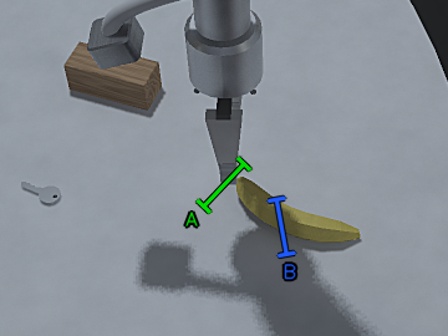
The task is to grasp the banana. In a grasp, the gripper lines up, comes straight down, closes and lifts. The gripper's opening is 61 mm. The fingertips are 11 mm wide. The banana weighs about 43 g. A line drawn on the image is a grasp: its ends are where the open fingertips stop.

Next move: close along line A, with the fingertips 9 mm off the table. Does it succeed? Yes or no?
No
